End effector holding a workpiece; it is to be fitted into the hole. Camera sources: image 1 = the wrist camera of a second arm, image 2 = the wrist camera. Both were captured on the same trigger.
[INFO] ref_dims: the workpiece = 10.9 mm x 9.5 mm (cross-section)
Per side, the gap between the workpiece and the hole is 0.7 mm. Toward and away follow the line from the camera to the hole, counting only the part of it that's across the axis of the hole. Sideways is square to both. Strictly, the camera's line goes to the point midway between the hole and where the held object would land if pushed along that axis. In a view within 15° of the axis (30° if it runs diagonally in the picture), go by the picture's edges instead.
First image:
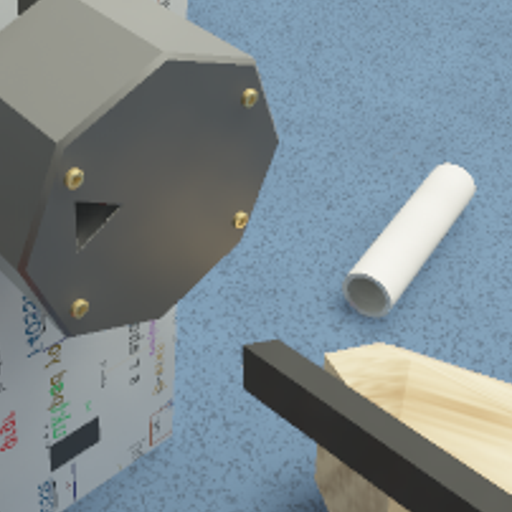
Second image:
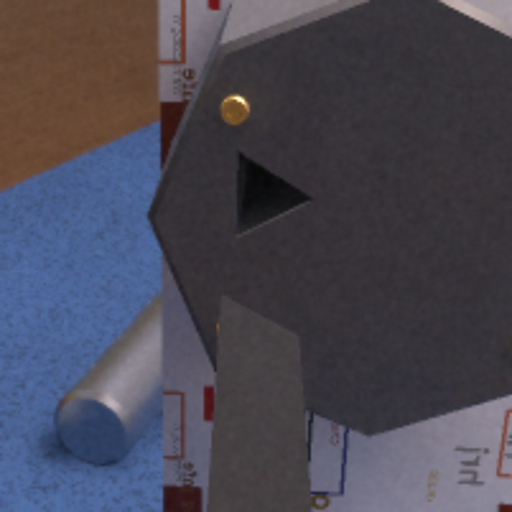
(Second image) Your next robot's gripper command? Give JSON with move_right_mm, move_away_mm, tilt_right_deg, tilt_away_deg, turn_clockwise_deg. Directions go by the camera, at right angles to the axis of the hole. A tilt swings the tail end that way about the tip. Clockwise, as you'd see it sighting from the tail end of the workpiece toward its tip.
{"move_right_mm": -0.6, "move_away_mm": -0.4, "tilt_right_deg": -2, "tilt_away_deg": 5, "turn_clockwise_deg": 2}
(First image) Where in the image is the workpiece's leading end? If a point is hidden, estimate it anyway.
[252, 355]
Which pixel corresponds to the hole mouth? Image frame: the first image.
[92, 220]
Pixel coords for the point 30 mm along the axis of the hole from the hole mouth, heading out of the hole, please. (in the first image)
[185, 300]
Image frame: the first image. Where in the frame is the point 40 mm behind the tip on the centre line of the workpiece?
[447, 492]
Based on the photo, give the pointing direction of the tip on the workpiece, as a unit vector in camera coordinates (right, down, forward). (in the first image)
[-0.68, -0.34, 0.66]
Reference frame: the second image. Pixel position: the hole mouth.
[262, 196]
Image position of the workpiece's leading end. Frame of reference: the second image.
[247, 334]
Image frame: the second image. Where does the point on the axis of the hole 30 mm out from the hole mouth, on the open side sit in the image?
[251, 274]
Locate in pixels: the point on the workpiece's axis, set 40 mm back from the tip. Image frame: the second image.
[245, 485]
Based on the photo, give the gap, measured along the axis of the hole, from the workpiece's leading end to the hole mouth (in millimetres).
47.6 mm
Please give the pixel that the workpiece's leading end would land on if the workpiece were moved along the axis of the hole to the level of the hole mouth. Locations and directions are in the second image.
[265, 199]
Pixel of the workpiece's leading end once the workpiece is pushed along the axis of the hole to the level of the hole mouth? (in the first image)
[94, 220]
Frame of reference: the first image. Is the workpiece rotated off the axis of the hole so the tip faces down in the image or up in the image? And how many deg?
Down, 5 degrees
